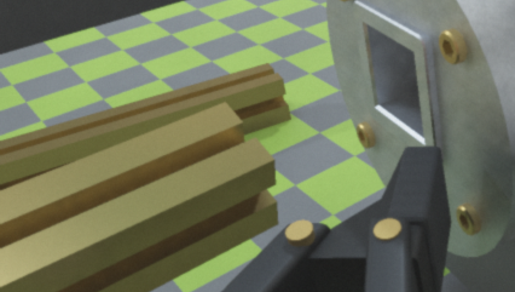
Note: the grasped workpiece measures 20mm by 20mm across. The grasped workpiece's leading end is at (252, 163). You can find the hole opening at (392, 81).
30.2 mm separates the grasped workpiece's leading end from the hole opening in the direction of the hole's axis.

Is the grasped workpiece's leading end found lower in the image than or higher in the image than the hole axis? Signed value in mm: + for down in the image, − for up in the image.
5.6

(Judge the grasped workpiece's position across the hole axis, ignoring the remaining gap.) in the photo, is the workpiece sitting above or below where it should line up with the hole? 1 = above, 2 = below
2

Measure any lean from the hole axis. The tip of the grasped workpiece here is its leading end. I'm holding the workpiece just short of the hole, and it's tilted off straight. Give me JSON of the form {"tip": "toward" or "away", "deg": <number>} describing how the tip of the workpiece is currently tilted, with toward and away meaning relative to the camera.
{"tip": "away", "deg": 5}

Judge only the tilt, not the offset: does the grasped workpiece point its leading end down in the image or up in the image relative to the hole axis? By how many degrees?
up, 3 degrees

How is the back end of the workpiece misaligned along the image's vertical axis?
Tilted down

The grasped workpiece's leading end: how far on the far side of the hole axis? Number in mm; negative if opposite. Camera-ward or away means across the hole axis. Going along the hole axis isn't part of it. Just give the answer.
14.7

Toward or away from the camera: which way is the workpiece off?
Away from the camera

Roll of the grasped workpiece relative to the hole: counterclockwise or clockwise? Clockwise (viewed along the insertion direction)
clockwise
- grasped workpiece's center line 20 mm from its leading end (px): (156, 207)
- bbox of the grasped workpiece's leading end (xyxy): [225, 101, 278, 224]
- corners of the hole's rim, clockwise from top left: (364, 24), (412, 53), (422, 140), (375, 106)
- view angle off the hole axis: 66 degrees
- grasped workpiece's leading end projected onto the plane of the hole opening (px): (378, 114)
